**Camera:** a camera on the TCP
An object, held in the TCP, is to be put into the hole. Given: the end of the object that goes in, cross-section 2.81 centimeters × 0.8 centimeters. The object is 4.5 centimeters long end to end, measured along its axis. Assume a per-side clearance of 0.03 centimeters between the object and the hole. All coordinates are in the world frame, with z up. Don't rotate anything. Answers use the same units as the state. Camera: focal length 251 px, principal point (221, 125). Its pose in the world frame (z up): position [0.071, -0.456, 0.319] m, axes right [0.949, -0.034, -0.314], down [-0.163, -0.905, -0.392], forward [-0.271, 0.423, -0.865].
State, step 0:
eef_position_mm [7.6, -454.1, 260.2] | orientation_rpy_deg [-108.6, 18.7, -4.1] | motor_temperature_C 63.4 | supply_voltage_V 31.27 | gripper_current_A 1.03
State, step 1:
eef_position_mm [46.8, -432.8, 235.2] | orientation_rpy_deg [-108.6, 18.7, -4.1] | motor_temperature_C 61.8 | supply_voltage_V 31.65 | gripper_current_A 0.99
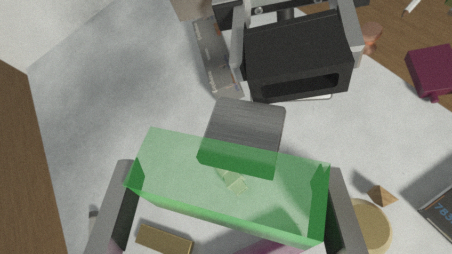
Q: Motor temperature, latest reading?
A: 61.8 C

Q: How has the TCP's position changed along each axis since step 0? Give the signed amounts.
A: [39.2, 21.3, -25.0]

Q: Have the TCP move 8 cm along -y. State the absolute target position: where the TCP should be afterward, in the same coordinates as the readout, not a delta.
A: [46.8, -512.8, 235.2]
